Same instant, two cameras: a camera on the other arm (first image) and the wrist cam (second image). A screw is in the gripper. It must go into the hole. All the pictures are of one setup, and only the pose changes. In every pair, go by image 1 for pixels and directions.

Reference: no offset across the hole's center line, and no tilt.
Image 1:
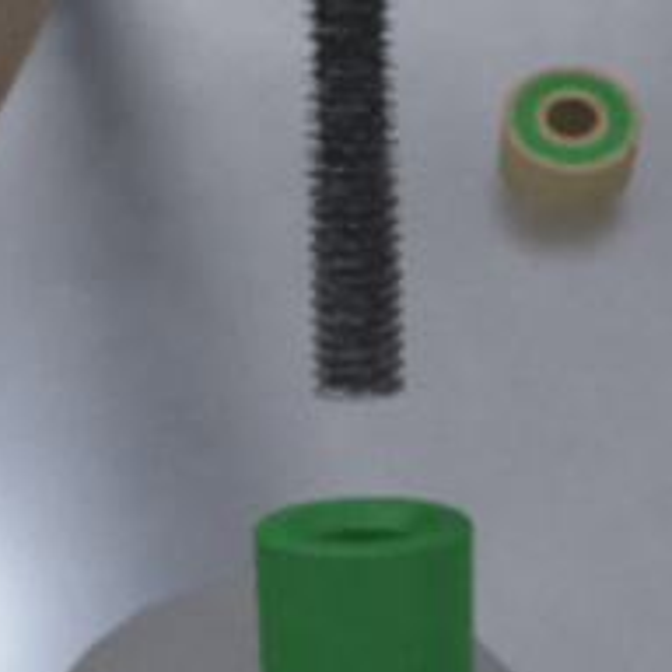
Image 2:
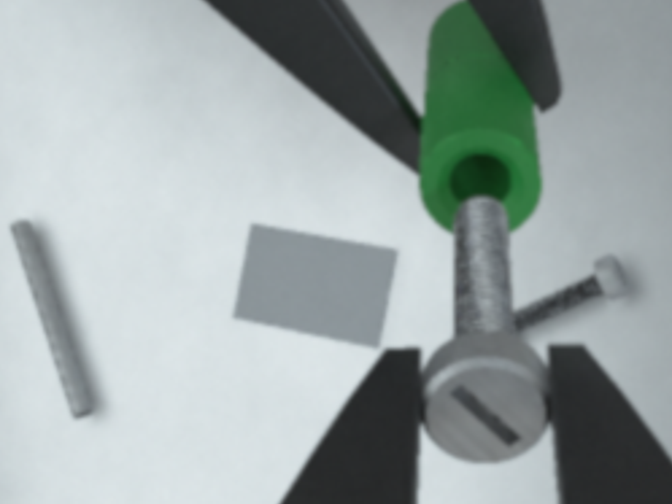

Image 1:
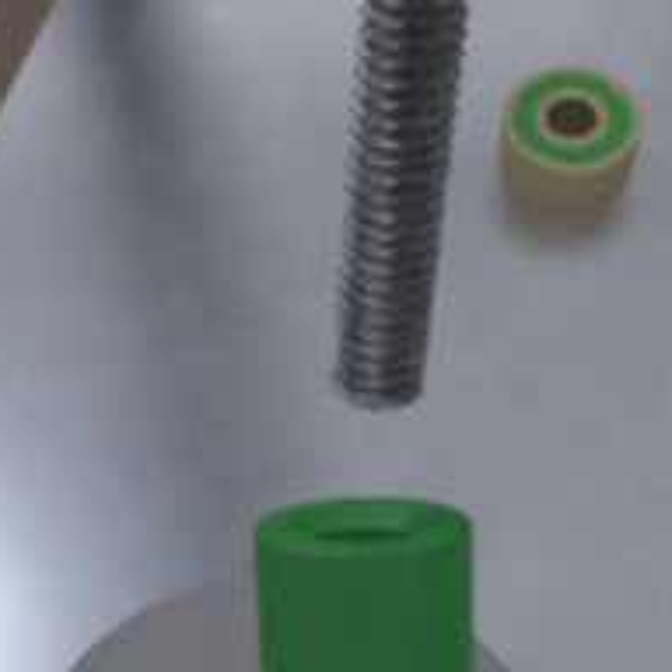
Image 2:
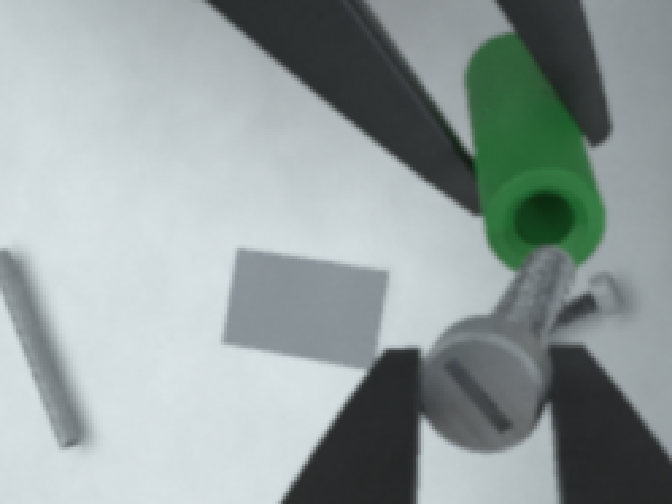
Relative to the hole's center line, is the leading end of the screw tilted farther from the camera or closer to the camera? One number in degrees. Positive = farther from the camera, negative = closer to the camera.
19
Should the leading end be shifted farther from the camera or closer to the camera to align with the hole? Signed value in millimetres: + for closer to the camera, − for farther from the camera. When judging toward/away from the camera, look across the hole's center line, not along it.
1.2
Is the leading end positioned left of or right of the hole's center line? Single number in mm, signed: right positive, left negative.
1.4
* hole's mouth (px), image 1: (362, 521)

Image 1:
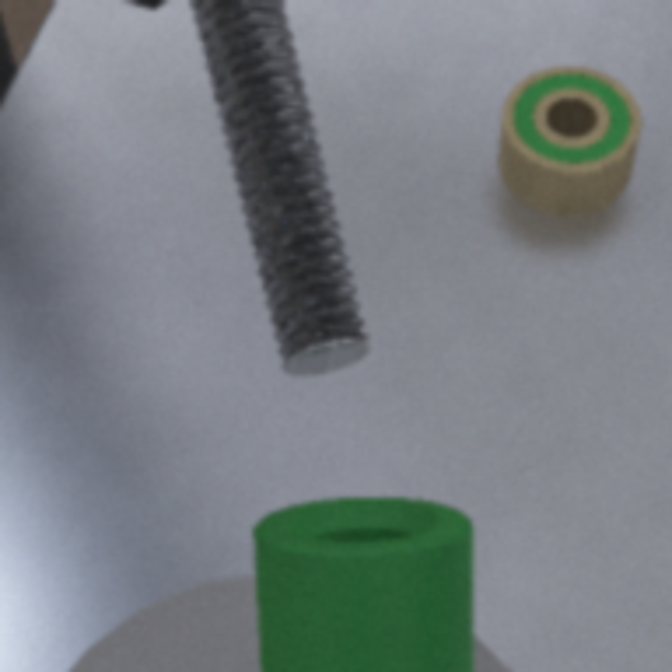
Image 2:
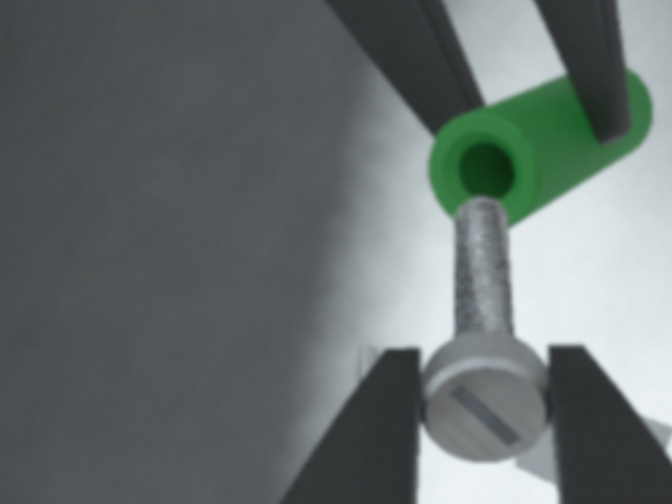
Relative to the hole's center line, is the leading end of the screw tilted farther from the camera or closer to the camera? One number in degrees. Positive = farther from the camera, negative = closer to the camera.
-25
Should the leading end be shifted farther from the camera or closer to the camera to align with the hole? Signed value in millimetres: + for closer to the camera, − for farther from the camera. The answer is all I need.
6.0
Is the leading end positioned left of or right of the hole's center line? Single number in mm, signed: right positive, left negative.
-2.5
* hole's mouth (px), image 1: (362, 521)

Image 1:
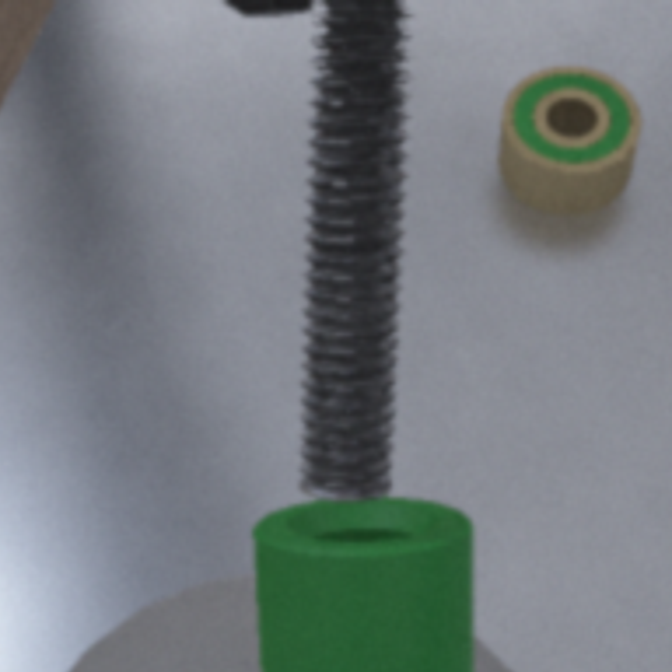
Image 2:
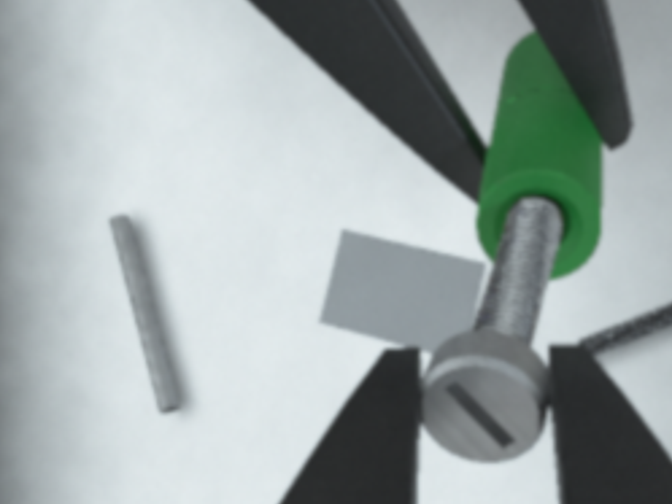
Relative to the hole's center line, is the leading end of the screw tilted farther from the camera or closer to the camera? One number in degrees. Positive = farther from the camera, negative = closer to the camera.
3
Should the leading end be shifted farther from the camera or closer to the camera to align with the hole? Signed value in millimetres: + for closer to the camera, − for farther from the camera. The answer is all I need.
-2.5
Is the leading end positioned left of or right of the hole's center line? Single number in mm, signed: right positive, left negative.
-1.4
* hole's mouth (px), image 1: (362, 521)

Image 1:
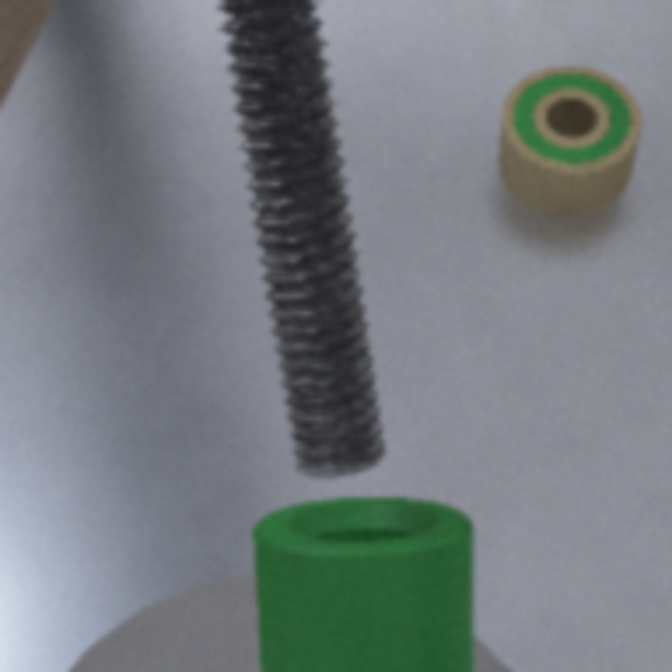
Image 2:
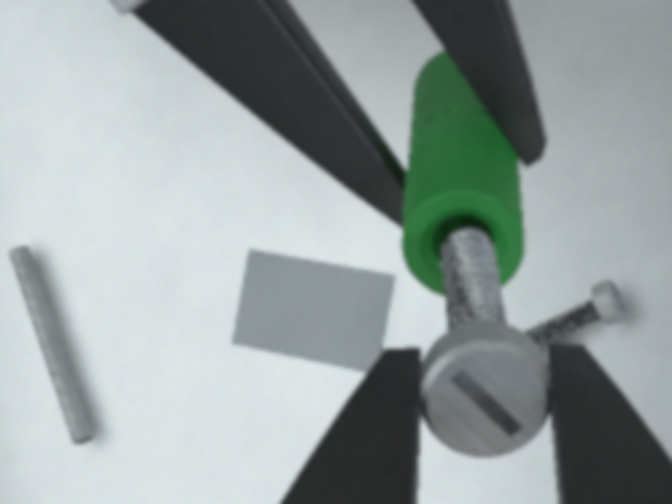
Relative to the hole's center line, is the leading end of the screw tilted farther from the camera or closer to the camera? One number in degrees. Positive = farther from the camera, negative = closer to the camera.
5
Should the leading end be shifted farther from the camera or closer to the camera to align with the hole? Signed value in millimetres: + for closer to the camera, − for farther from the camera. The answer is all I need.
-1.2
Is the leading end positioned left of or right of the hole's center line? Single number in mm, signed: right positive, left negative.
-1.7
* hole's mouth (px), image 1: (362, 521)
